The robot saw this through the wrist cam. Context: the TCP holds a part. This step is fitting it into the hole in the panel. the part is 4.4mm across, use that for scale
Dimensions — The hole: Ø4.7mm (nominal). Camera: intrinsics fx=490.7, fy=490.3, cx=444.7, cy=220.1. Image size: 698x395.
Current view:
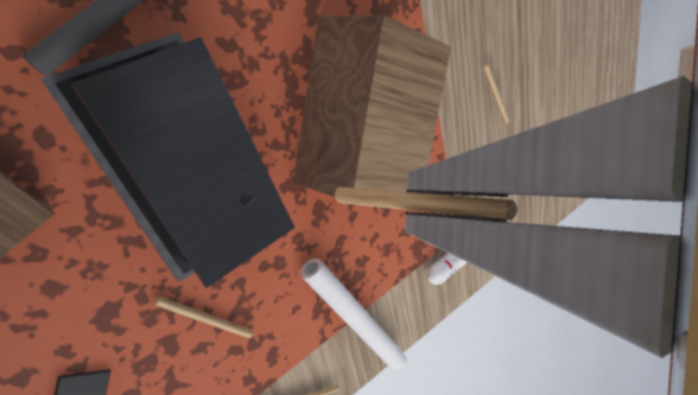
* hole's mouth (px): (245, 198)
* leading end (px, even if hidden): (339, 194)
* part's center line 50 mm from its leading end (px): (494, 208)
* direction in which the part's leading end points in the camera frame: [-0.79, -0.09, 0.60]
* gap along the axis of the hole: 89 mm
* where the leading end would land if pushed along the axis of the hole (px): (203, 161)
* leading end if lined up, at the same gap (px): (383, 242)

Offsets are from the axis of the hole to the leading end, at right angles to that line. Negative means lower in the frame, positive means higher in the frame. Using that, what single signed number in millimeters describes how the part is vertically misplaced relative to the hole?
+10 mm

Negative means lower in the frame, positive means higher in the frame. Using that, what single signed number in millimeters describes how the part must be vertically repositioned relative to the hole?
-10 mm

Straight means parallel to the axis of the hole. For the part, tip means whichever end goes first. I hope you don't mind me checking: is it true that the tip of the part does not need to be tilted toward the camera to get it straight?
Yes

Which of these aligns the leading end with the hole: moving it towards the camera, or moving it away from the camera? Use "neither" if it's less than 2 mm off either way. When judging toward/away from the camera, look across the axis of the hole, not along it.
away

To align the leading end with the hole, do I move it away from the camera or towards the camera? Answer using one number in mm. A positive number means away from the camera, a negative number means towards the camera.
+21

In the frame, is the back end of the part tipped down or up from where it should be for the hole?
up
